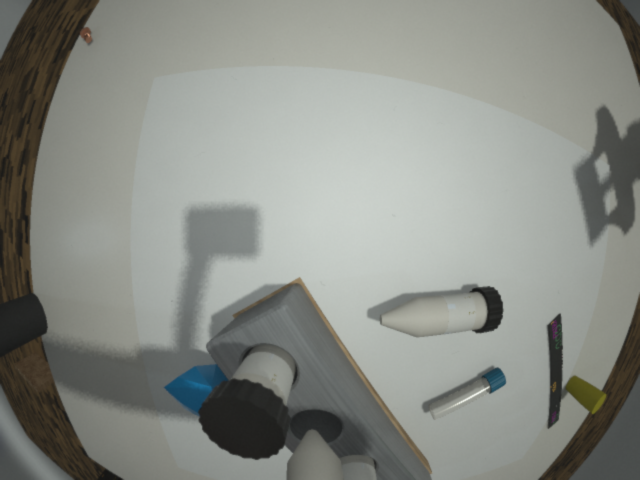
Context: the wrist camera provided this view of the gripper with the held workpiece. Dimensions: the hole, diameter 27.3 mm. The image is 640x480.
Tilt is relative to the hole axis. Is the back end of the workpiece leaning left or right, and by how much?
Right, 7°
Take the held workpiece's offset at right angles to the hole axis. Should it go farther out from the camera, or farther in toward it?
Farther in toward the camera, 1.3 mm.
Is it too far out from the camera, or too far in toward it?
Too far out from the camera, 1.3 mm.
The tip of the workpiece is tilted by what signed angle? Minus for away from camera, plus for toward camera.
+4°
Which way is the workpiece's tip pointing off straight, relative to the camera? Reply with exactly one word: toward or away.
toward
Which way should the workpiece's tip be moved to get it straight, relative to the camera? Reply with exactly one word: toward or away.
away
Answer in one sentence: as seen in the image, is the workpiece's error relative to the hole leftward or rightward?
Its error is leftward.
